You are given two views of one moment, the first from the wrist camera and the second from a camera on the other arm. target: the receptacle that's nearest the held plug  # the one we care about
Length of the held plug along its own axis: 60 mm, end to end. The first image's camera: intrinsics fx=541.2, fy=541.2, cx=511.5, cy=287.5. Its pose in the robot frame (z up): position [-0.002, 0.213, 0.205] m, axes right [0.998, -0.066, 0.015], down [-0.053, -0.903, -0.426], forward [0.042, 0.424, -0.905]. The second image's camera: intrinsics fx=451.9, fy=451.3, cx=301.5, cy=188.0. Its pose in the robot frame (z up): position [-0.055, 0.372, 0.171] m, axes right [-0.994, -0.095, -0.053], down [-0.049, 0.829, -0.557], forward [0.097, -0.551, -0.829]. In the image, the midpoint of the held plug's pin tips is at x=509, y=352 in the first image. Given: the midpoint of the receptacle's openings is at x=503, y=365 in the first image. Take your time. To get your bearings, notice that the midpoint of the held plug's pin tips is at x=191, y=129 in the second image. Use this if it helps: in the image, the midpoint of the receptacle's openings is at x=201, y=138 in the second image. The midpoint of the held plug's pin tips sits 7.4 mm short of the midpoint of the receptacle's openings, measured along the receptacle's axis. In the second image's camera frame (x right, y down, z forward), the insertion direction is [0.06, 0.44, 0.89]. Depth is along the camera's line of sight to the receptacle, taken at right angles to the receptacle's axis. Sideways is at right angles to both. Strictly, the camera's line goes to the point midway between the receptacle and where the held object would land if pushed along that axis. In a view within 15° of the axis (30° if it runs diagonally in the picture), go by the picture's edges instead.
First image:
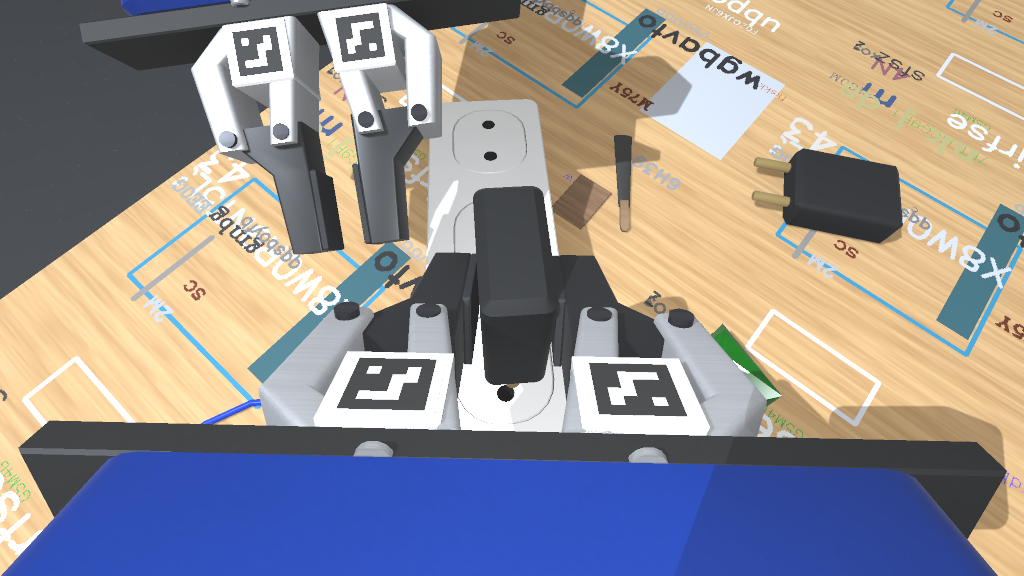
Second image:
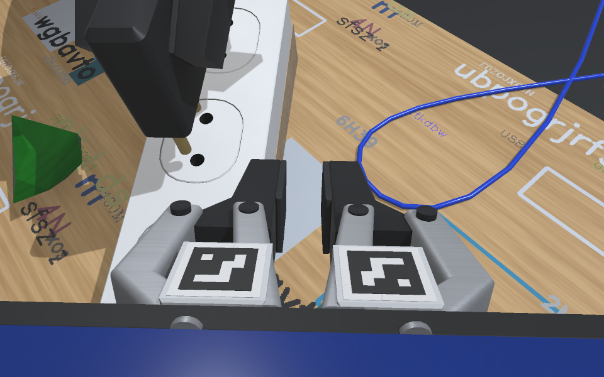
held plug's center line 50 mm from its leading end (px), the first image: x=512, y=265
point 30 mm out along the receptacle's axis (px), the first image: x=503, y=318
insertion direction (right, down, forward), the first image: [-0.01, 0.54, 0.84]
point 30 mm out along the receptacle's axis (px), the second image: x=177, y=89
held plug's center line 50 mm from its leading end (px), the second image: x=140, y=20
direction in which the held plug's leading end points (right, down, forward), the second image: [0.07, 0.49, 0.87]
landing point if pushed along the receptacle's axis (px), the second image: x=196, y=140
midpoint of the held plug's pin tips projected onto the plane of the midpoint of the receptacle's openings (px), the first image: x=509, y=362

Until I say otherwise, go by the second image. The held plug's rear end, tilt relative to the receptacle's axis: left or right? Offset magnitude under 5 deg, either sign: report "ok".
ok

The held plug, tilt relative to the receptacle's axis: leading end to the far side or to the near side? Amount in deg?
near side, 3 deg

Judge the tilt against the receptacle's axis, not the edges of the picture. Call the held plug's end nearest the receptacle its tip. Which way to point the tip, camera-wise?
Away from the camera.

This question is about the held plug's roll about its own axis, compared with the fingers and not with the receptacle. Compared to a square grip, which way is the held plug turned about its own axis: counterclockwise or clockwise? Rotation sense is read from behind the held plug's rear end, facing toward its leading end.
counterclockwise
